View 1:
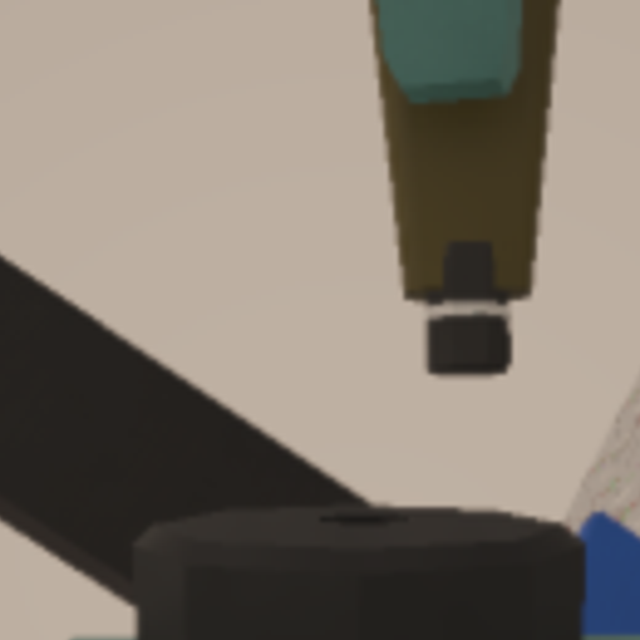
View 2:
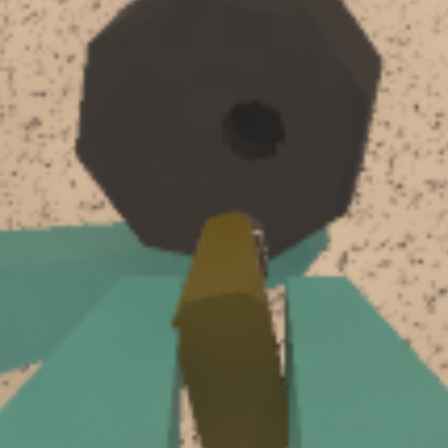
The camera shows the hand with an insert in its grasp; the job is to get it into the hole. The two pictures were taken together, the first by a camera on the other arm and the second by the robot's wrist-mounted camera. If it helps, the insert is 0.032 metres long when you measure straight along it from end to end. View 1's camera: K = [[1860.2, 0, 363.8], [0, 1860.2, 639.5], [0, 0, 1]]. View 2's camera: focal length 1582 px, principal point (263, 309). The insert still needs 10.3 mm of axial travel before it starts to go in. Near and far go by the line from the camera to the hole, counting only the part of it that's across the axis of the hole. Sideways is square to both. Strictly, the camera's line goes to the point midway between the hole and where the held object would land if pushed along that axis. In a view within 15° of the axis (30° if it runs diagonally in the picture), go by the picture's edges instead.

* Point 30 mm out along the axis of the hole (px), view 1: (363, 77)
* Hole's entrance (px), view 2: (252, 131)
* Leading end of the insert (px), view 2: (234, 239)
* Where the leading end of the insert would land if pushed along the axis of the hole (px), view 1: (467, 521)
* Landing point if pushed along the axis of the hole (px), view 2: (252, 200)
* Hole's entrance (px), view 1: (365, 518)

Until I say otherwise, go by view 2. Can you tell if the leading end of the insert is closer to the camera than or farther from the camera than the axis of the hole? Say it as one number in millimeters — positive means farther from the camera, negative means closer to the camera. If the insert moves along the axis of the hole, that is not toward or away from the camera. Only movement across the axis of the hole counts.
6.7
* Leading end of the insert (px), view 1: (468, 371)
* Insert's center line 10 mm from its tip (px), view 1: (466, 226)
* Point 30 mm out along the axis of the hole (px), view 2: (192, 247)

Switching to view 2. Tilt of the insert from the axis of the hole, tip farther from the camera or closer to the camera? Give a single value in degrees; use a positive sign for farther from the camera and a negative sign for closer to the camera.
7

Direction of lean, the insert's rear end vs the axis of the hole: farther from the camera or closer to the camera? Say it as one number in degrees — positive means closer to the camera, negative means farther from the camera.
7
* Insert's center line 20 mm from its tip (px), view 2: (234, 320)
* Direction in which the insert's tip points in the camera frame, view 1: [0.01, 1.00, -0.01]

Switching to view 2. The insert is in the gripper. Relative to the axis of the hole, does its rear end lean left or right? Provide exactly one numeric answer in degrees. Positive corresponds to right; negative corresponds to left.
8
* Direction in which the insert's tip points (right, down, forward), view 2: [-0.02, -0.38, 0.92]
